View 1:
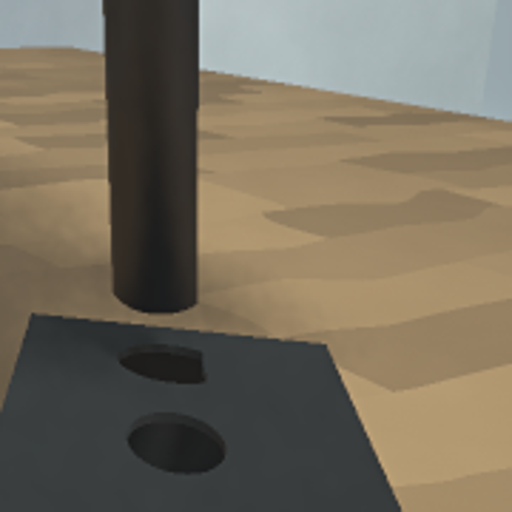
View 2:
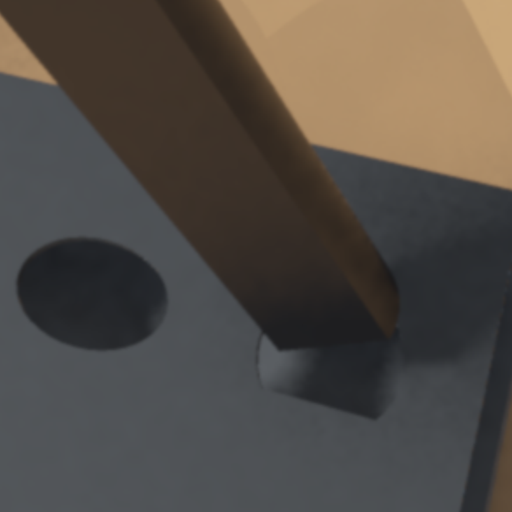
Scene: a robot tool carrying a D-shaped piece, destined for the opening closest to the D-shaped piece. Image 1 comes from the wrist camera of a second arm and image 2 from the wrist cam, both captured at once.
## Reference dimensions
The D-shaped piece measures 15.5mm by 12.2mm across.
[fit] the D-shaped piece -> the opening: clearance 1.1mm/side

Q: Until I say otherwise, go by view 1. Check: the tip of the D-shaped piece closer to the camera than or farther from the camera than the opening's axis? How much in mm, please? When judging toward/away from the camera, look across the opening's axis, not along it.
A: Farther, 1 mm
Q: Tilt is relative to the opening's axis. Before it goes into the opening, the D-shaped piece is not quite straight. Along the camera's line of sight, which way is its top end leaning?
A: Toward the camera
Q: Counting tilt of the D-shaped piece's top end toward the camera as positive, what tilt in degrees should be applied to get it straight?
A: -13°
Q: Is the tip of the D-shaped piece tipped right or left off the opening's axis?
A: Right
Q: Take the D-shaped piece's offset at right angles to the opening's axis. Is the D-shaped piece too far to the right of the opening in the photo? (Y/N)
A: N
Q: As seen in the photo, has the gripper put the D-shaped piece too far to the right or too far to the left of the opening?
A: It has put it too far to the left.
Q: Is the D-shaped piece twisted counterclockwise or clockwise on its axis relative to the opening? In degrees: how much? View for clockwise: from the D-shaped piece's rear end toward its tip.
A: Counterclockwise, 17°
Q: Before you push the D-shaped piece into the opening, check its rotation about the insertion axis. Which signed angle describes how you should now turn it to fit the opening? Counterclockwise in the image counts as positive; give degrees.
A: -17°
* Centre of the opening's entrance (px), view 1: (171, 363)
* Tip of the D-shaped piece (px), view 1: (159, 293)
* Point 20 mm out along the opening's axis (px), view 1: (181, 248)
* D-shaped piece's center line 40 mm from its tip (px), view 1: (156, 67)
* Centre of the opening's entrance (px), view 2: (329, 357)
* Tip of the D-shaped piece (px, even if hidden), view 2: (335, 311)
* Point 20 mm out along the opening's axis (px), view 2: (310, 314)
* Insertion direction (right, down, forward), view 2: [0.19, 0.49, 0.85]
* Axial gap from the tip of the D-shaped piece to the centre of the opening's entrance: 12 mm
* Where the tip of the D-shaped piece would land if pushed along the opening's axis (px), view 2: (344, 336)
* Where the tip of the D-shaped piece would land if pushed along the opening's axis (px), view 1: (153, 358)
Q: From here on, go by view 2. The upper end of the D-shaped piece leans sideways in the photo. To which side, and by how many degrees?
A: Left, 11°
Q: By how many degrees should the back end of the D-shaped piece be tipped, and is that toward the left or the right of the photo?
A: 11°, toward the right.
